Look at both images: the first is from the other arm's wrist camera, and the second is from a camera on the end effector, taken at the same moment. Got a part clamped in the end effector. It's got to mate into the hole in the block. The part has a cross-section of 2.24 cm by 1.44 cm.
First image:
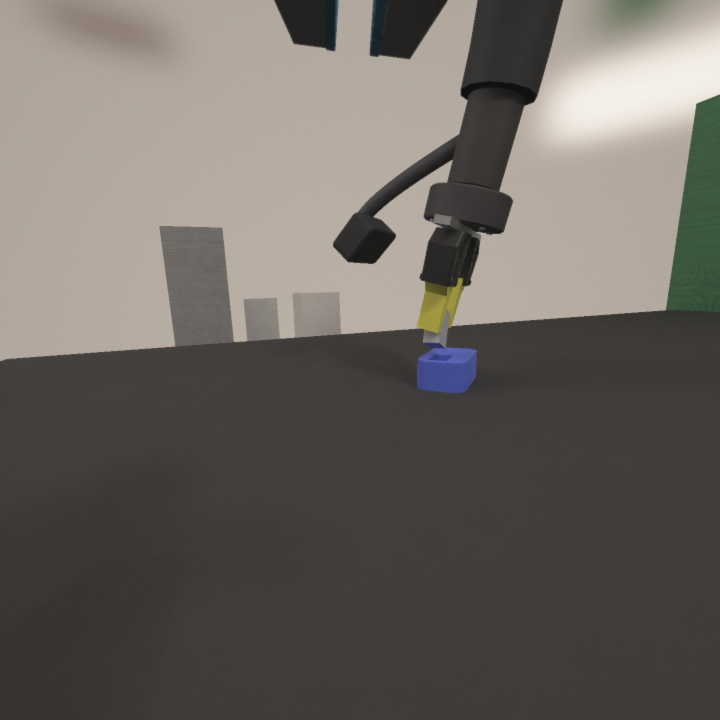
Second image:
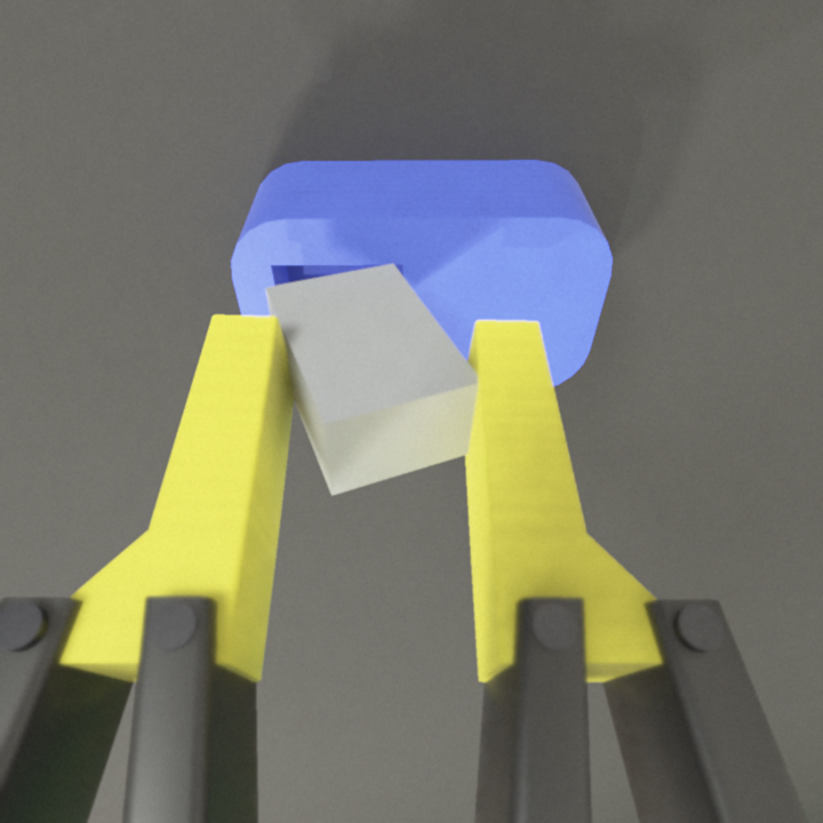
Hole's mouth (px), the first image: (440, 357)
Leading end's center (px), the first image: (434, 345)
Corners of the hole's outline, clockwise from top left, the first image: (427, 359), (434, 354), (452, 355), (446, 361)
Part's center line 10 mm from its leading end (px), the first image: (435, 334)
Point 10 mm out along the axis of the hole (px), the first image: (440, 346)
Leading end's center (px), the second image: (334, 310)
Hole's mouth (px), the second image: (340, 302)
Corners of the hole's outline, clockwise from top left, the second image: (270, 265), (402, 264), (403, 335), (284, 336)
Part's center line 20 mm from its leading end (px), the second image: (372, 380)
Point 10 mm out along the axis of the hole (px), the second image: (336, 333)
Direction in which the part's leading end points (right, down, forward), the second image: [-0.39, -0.65, 0.65]
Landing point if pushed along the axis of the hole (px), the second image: (338, 278)
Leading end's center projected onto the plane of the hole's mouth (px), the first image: (434, 357)
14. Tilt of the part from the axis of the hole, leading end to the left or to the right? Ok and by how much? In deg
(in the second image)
21° left
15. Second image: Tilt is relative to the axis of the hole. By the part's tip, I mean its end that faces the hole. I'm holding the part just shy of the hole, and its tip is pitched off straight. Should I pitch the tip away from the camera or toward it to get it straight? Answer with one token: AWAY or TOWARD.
TOWARD
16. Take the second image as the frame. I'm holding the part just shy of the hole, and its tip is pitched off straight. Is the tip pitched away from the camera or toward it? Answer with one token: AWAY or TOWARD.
AWAY
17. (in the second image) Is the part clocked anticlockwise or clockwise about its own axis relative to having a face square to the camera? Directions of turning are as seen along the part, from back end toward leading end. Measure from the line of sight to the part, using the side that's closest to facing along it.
Clockwise
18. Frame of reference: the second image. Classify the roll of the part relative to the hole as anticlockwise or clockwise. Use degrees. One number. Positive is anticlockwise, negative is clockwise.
-2
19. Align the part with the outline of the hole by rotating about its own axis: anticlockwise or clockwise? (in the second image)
Anticlockwise
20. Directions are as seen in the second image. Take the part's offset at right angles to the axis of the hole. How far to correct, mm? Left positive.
-1 mm
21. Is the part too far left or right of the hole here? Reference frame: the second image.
left
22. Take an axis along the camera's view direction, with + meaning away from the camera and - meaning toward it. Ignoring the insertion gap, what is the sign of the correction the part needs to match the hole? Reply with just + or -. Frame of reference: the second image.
+
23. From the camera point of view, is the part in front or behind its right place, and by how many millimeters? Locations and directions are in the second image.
In front, 5 mm
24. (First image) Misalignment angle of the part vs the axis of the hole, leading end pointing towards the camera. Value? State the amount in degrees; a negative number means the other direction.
21
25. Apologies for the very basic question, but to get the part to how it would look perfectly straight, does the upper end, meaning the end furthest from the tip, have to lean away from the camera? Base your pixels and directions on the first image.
No
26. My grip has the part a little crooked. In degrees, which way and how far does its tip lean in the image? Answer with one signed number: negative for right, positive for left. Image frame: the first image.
5°
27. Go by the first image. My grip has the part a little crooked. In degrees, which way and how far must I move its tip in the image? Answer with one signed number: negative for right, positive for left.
-5°
